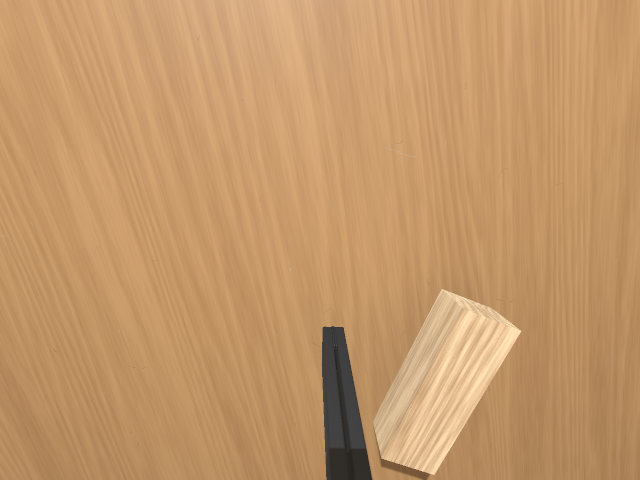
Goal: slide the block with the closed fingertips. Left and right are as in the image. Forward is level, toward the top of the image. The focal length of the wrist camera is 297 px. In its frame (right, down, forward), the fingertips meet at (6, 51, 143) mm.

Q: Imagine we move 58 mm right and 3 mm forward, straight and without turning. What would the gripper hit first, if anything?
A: The block

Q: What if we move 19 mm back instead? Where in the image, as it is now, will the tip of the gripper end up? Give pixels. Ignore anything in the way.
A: (332, 379)
